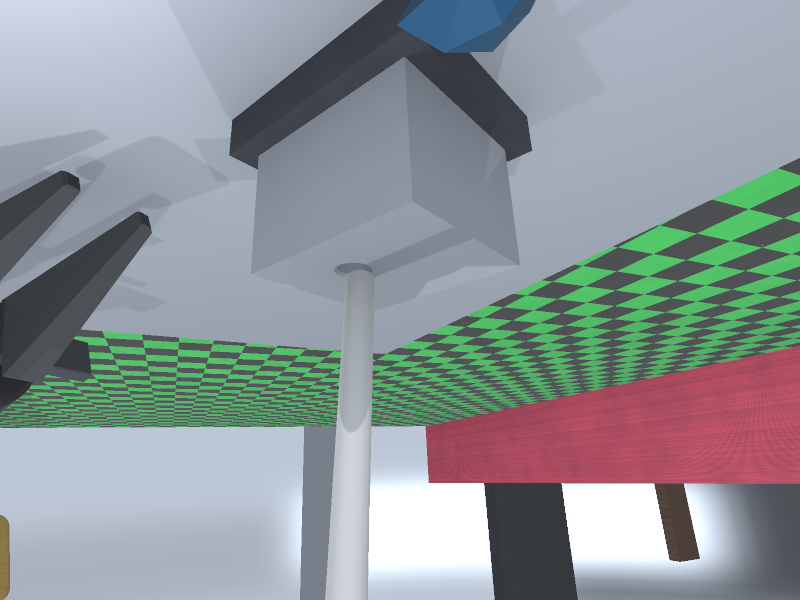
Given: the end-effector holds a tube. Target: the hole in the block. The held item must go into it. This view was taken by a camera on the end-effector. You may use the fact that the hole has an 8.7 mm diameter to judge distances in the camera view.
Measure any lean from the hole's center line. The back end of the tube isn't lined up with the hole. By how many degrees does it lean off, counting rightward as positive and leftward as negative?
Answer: -3°
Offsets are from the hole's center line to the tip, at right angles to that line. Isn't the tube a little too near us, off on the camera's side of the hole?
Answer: No
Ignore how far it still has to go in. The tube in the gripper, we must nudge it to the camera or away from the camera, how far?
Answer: To the camera, 2.9 mm.
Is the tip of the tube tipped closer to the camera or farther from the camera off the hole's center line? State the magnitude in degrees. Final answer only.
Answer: farther, 16°
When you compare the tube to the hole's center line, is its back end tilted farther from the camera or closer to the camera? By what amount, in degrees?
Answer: closer, 16°
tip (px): (360, 278)
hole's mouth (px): (353, 270)
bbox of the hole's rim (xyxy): [336, 263, 369, 276]
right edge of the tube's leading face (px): (374, 279)
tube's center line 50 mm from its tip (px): (352, 465)
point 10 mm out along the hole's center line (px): (353, 306)
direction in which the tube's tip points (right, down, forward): [-0.01, -0.81, 0.59]
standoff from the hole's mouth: 1.2 mm
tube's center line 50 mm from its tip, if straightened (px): (363, 475)
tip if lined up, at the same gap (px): (353, 274)
